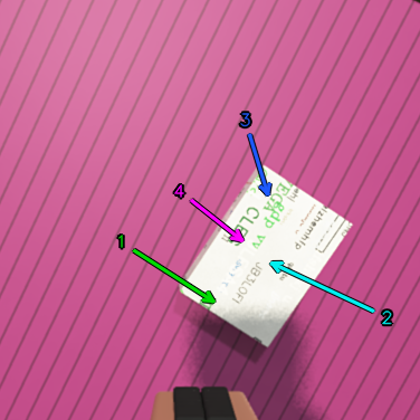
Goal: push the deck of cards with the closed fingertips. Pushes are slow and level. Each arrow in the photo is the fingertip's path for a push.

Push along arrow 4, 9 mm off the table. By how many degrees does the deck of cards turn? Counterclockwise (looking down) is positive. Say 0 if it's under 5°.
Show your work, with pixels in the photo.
The push goes from (191, 200) to (241, 240).
In the photo, it goes mostly right.
The center of mass is at (262, 255).
The push's line passes through the center of mass.
Pushing right, through the center of mass, slides it with almost no turn.
Answer: 0
